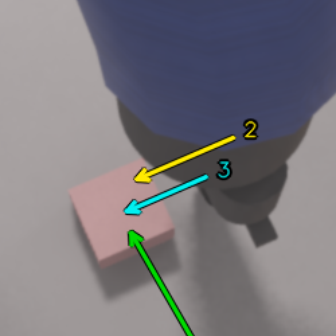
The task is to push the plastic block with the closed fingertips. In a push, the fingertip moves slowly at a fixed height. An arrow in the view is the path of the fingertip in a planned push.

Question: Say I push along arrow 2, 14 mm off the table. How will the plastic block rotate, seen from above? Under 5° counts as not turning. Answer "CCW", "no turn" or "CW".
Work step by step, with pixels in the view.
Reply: The push goes from (233, 137) to (136, 179).
In the view, it goes mostly left.
The center of mass is at (121, 213).
The push's line passes above the center of mass.
Pushing left, above the center of mass, turns it counterclockwise.
Answer: CCW
